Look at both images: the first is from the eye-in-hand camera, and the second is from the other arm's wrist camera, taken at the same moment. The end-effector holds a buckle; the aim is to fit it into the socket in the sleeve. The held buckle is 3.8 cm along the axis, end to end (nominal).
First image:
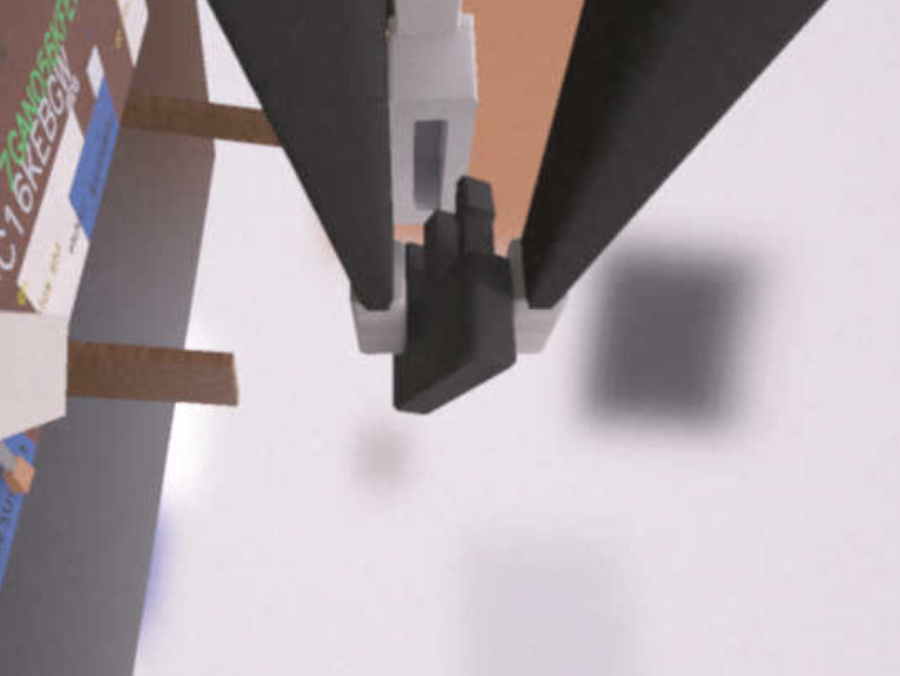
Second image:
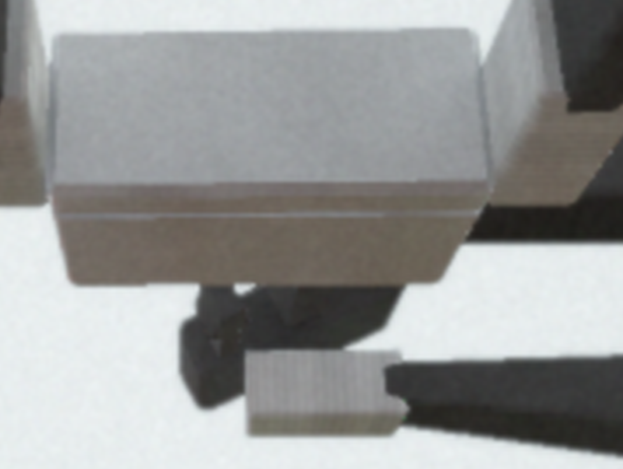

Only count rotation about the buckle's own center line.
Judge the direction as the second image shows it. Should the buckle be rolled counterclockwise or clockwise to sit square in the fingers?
clockwise
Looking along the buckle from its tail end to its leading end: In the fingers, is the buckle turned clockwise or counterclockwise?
clockwise
